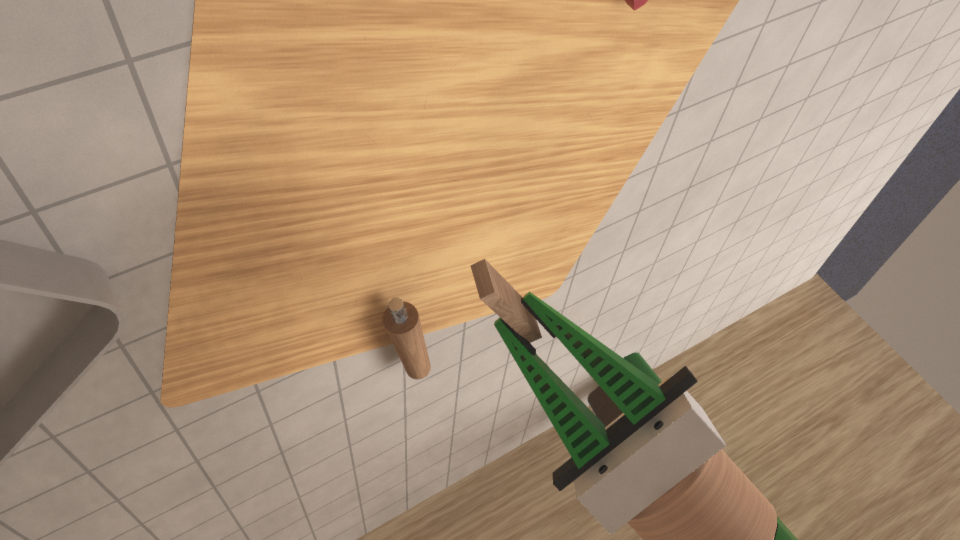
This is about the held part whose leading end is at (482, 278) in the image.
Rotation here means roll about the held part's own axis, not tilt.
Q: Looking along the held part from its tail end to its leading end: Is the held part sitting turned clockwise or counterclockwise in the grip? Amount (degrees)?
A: counterclockwise, 16 deg

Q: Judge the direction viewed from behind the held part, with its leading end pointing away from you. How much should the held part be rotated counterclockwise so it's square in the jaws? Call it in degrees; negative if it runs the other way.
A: -16

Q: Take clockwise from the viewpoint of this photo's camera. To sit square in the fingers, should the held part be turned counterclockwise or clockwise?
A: counterclockwise

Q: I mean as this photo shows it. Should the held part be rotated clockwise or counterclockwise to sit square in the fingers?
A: counterclockwise
